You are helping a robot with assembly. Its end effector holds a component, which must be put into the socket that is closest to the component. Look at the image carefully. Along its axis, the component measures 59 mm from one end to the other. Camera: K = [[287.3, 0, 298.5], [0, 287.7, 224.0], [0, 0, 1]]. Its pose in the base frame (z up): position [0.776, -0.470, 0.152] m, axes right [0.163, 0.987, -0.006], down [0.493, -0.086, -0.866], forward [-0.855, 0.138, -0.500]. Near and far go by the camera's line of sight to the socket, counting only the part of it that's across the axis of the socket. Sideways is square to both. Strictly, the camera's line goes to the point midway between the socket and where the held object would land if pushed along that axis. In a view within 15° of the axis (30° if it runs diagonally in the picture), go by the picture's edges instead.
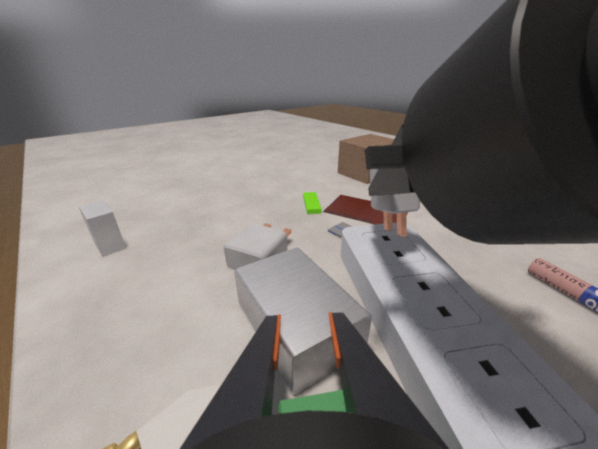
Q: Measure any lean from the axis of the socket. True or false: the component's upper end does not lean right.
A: true

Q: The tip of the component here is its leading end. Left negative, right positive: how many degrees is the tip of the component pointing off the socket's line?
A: 11°

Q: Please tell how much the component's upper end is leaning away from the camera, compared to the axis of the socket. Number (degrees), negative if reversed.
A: 17

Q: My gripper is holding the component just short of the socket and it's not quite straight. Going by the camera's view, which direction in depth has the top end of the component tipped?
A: Away from the camera

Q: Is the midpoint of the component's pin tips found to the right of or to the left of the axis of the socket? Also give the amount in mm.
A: right, 0.3 mm

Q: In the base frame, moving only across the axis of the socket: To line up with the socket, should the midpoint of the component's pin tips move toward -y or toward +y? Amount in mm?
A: +y, 0.8 mm

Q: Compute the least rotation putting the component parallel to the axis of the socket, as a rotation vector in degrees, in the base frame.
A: [-1, 21, 0]

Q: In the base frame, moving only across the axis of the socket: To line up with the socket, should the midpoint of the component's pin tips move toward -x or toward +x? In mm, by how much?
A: -x, 1.9 mm

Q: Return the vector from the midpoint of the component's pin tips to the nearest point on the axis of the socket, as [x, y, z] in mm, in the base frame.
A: [-1.9, 0.8, 0.0]

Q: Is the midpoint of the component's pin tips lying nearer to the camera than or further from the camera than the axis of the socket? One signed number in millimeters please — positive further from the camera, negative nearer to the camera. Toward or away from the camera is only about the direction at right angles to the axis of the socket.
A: -2.1

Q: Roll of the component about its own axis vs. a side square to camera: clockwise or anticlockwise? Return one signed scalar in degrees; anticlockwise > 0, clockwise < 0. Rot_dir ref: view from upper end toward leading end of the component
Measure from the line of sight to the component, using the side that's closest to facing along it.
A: 26
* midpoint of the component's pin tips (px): (394, 232)
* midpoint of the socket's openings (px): (391, 245)
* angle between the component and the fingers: 76°
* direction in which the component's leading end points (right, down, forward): [0.08, 0.98, 0.17]

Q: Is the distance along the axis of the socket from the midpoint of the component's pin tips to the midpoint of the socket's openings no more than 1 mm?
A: no
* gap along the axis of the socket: 13.2 mm
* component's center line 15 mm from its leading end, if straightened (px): (398, 215)
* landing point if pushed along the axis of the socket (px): (392, 247)
